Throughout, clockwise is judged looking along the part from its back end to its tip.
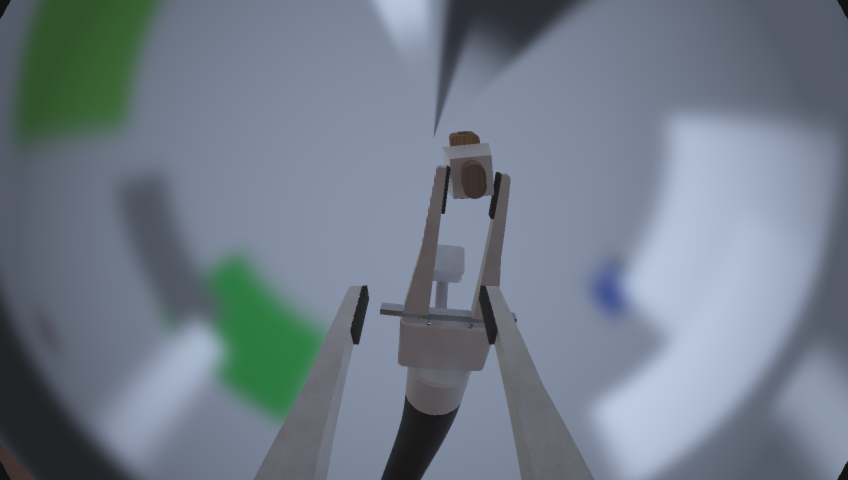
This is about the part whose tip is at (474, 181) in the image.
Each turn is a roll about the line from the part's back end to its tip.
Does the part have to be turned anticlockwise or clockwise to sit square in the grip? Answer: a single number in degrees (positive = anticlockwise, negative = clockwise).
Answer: +13

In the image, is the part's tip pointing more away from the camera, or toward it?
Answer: toward
